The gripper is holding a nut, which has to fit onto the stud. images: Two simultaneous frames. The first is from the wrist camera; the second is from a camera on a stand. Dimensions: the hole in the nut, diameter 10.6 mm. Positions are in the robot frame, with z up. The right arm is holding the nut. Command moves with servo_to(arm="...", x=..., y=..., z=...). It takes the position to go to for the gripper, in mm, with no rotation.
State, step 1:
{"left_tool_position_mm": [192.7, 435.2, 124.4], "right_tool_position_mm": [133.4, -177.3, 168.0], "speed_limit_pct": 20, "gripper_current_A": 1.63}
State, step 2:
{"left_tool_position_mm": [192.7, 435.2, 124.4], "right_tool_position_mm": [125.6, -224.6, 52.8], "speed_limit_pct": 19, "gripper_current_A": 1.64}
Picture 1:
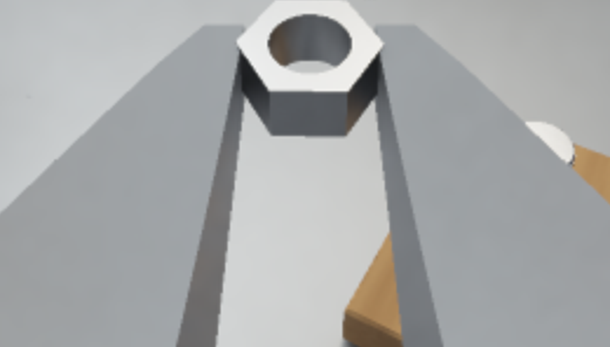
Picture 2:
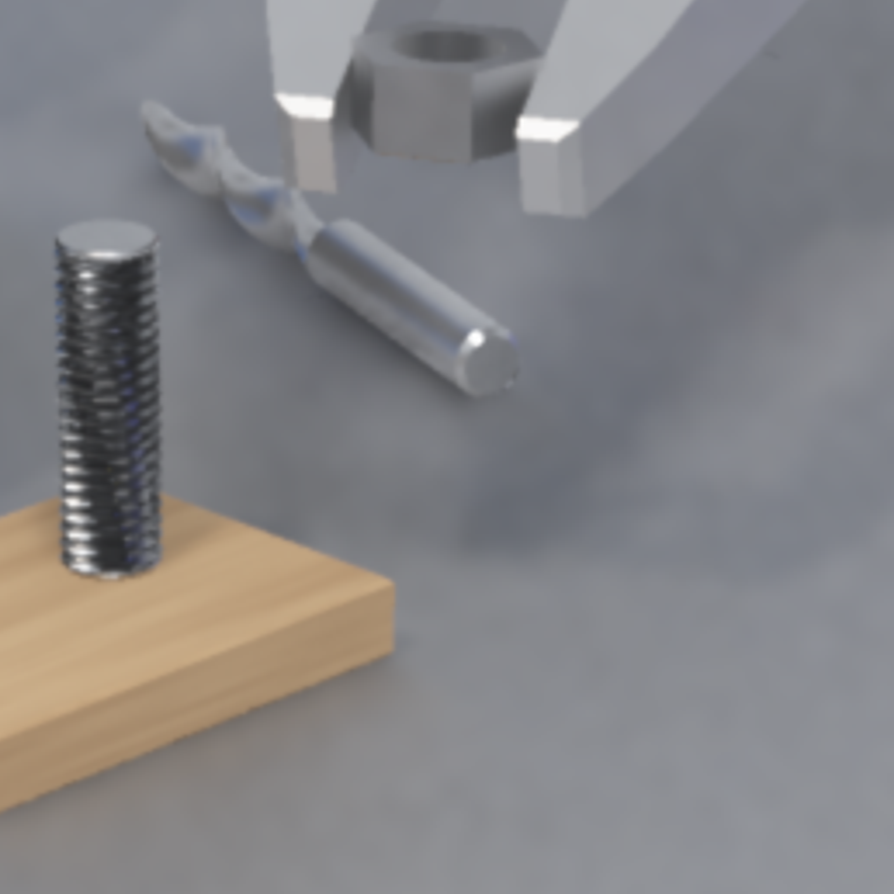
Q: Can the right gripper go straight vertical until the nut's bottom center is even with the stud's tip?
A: servo_to(arm="right", x=125.6, y=-224.6, z=40.5)
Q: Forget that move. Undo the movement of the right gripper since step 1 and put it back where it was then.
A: servo_to(arm="right", x=133.4, y=-177.3, z=168.0)
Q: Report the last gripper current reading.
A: 1.64 A
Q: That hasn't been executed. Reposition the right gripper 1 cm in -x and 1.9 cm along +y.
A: servo_to(arm="right", x=115.6, y=-205.6, z=52.8)
